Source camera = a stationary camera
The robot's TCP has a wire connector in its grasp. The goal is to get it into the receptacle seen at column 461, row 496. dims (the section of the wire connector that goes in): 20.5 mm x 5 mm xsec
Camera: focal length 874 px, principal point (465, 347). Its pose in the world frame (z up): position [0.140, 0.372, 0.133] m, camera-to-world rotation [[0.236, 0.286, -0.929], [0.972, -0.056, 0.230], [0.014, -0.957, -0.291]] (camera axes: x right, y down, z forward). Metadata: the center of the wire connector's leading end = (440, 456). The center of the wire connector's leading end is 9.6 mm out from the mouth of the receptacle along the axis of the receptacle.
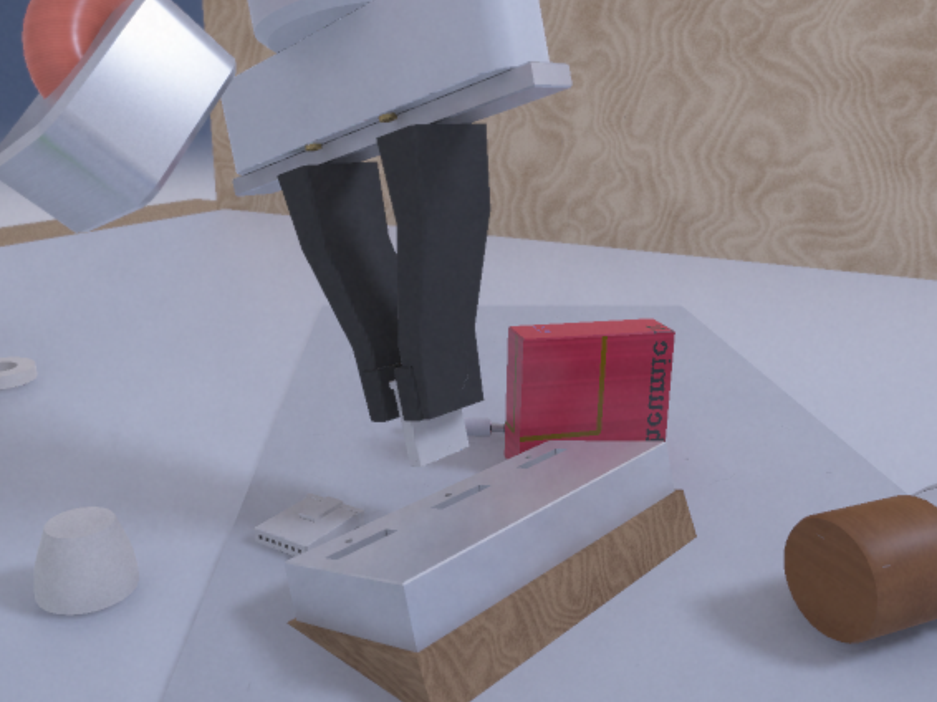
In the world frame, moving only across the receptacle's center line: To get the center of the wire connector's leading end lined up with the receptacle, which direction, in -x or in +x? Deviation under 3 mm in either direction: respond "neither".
+x
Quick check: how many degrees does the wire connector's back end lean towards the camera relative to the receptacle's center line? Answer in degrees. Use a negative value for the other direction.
0.9
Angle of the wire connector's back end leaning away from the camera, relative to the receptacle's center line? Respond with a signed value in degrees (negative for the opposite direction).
-0.9
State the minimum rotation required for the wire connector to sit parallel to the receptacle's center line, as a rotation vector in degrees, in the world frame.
[-1, -1, 0]
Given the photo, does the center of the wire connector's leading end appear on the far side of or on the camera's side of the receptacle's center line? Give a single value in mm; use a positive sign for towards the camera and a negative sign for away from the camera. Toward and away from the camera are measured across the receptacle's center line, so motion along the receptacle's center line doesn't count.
-13
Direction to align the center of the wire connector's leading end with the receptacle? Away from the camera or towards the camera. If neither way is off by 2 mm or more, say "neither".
Towards
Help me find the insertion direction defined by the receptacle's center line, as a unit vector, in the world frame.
[0.23, 0.15, -0.96]
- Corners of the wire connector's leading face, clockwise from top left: (409, 467), (458, 446), (470, 446), (420, 467)
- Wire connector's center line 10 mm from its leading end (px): (433, 424)
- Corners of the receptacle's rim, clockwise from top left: (429, 508), (479, 484), (492, 485), (442, 509)
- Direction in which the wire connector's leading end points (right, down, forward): [0.20, 0.97, 0.12]
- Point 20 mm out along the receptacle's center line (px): (448, 428)
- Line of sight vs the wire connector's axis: 76.7 degrees
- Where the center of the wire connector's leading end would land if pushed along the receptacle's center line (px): (446, 487)
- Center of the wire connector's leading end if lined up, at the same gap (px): (455, 464)
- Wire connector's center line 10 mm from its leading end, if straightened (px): (434, 424)
